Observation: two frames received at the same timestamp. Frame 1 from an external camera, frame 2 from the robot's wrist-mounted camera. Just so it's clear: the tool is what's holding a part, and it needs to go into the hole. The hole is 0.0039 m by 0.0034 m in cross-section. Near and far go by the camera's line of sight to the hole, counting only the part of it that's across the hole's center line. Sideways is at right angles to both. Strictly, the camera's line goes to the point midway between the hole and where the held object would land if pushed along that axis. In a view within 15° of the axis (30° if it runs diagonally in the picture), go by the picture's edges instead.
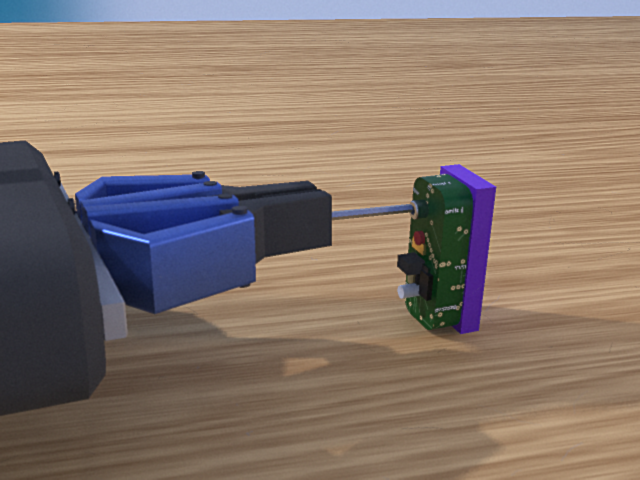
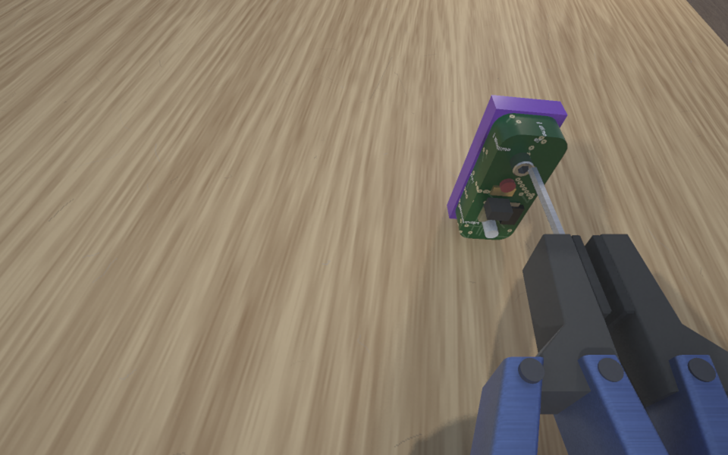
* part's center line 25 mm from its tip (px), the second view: (557, 228)
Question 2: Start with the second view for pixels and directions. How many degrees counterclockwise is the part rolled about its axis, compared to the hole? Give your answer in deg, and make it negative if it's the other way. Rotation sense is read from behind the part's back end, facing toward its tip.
6
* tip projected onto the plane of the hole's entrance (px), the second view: (531, 166)
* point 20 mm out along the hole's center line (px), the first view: (361, 216)
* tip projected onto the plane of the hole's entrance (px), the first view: (415, 207)
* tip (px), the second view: (532, 169)
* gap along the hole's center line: 1.7 mm
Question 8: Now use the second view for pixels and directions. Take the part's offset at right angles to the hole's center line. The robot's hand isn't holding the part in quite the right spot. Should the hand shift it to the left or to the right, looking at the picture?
It should shift it to the left.
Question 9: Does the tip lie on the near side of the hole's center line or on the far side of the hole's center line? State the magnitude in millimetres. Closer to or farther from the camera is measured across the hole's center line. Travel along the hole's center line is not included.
near side, 0.2 mm
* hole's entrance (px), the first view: (412, 210)
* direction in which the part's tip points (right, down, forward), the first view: [0.92, -0.10, 0.38]
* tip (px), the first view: (411, 208)
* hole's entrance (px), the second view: (523, 169)
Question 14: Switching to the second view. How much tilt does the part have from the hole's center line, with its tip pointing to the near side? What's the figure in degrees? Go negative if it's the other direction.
-1
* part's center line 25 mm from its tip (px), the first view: (346, 214)
